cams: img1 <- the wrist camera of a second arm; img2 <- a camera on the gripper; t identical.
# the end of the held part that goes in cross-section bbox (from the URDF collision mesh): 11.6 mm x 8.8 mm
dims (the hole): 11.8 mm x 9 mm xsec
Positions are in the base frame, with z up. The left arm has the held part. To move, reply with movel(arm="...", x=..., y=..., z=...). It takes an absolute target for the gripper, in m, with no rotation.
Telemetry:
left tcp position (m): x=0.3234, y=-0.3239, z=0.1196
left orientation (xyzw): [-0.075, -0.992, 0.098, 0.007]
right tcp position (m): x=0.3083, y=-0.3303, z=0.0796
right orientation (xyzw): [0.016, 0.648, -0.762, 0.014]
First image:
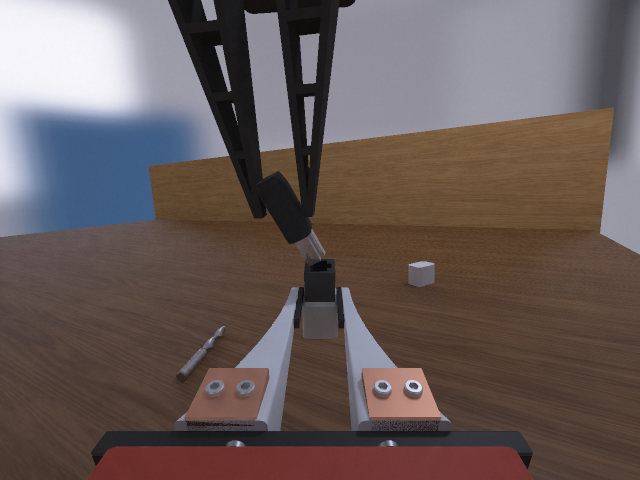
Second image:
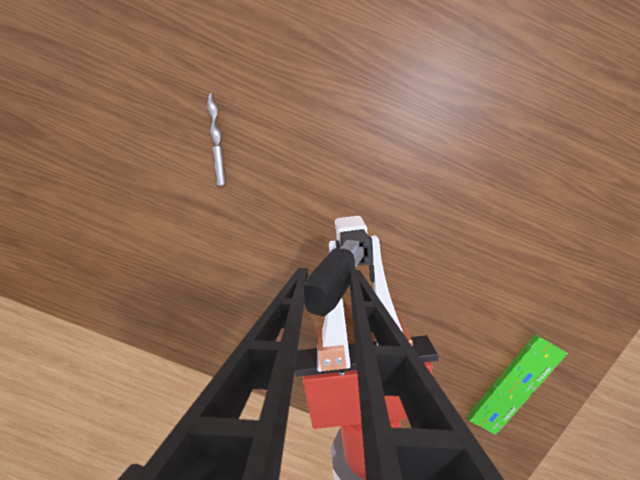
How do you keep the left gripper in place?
movel(arm="left", x=0.3234, y=-0.3239, z=0.1196)
